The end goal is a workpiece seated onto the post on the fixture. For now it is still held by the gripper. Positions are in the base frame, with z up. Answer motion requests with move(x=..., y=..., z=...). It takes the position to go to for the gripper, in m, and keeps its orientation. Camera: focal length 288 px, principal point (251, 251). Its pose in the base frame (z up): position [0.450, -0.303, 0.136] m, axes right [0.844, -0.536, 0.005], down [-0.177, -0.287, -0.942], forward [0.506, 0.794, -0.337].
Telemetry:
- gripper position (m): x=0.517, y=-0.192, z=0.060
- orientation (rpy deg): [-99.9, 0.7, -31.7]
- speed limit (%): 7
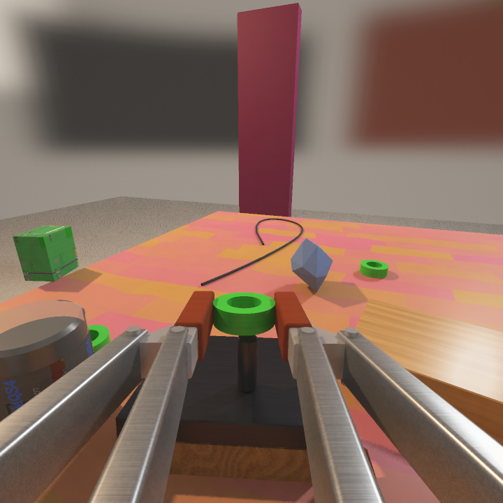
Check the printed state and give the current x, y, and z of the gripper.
x=0.517, y=-0.192, z=0.060

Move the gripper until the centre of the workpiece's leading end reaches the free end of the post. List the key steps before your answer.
Now at x=0.517, y=-0.192, z=0.060
Move by x=0.001, y=-0.002, z=-0.008
x: 0.517 + 0.001 = 0.518
y: -0.192 - 0.002 = -0.194
z: 0.060 - 0.008 = 0.052
Final answer: move(x=0.518, y=-0.194, z=0.052)

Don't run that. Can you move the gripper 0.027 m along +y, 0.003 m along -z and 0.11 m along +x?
move(x=0.627, y=-0.165, z=0.057)
